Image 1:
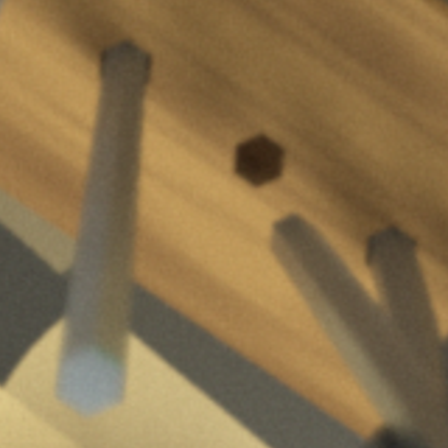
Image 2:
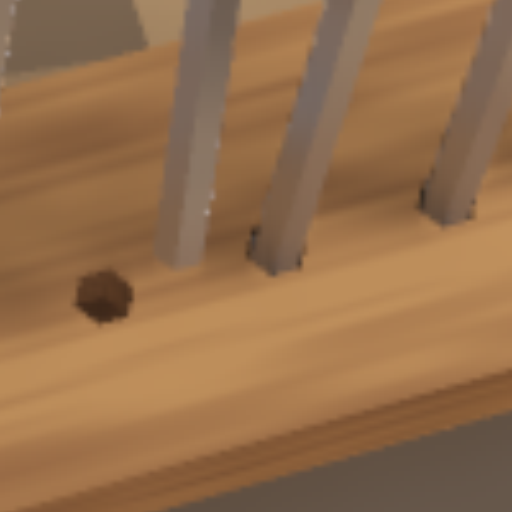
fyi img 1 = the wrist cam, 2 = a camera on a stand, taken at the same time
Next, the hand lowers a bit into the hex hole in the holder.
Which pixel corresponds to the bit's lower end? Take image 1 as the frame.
[292, 236]

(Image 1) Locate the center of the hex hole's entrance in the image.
[259, 160]

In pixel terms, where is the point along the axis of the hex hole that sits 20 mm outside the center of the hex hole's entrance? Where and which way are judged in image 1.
[268, 239]

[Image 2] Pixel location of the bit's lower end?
[178, 250]

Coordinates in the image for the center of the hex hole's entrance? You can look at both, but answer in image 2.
[104, 296]

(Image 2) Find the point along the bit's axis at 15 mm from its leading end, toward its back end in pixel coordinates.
[196, 120]

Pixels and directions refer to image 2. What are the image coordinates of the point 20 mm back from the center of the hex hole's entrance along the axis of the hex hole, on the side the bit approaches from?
[135, 164]

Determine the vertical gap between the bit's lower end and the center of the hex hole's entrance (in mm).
8.1

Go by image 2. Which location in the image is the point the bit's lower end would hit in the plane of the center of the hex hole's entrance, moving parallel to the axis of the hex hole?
[164, 301]

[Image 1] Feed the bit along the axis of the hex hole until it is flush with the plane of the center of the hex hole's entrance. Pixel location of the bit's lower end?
[287, 205]

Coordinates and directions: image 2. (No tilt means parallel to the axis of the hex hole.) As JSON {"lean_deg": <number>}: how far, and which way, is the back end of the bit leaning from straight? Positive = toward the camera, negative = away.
{"lean_deg": -7}

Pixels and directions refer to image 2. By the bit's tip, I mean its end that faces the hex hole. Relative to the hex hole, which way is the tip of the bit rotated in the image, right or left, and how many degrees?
Right, 4 degrees

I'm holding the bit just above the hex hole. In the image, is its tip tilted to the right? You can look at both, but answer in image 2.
Yes

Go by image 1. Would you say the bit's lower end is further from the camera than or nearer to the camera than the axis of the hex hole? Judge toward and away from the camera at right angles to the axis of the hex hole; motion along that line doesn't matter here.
Further

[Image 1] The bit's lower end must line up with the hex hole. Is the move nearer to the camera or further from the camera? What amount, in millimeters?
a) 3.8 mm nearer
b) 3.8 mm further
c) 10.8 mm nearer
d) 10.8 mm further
a
